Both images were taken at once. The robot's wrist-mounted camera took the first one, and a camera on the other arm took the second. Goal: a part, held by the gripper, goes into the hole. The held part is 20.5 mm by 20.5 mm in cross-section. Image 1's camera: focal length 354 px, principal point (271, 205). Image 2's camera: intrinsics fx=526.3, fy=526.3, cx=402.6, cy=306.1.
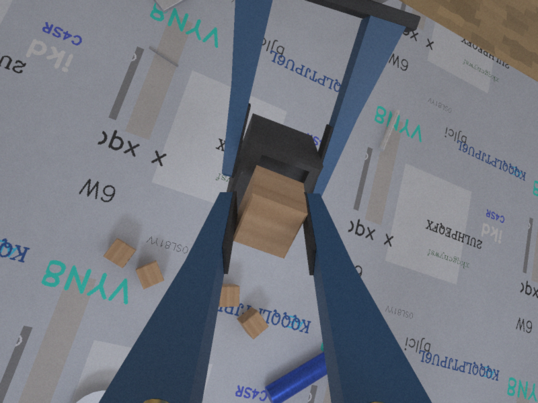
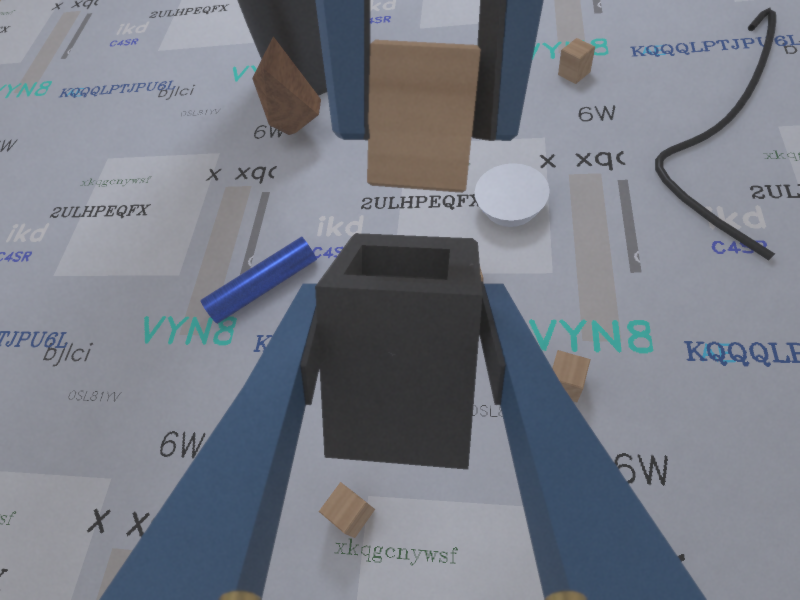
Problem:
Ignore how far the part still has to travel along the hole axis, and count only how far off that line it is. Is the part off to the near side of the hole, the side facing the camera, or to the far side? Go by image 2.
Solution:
near
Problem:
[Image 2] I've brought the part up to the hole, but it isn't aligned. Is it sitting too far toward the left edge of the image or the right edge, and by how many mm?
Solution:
The right edge, 4.3 mm
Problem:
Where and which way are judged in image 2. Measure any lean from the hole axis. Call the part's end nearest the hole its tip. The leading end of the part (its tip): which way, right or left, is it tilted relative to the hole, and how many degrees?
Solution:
Left, 2°
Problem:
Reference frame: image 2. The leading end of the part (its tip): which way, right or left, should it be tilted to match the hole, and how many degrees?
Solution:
Right, 2°
